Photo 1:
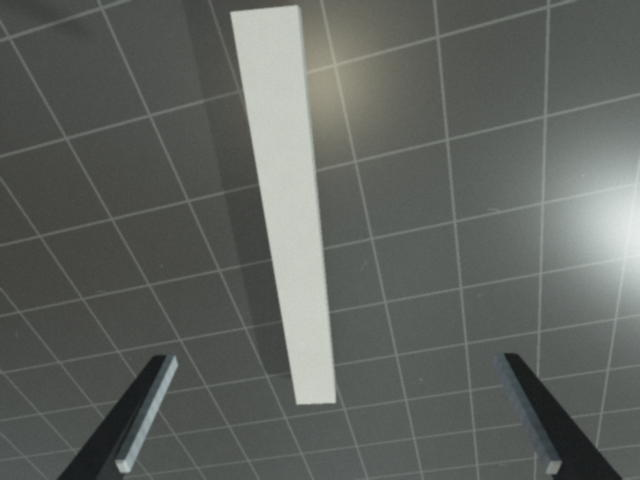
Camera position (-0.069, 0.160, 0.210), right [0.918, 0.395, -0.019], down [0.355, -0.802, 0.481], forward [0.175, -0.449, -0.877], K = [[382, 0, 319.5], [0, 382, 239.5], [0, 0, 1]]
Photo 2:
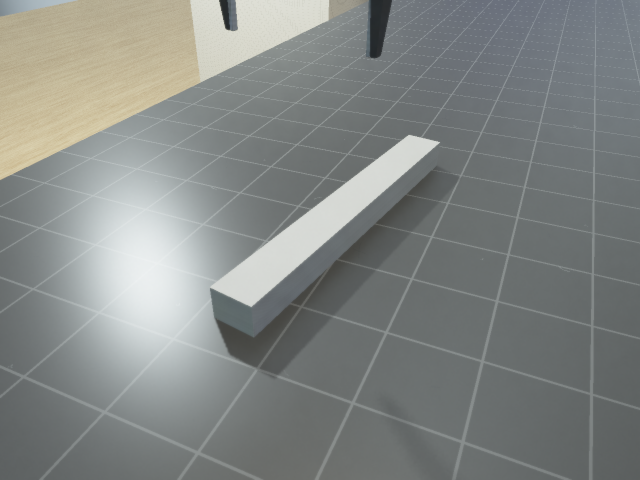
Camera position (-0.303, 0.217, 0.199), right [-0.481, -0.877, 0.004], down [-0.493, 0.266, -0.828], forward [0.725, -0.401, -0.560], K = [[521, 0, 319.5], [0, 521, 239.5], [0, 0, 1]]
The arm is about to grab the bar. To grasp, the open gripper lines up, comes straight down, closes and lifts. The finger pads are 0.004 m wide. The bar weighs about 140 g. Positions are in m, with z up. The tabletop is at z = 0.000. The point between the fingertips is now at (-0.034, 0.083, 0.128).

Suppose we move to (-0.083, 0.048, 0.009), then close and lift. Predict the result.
A finger hits the bar on the way in.

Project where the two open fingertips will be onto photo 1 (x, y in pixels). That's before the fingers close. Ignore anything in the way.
(150, 221) and (307, 219)

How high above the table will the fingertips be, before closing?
0.009 m
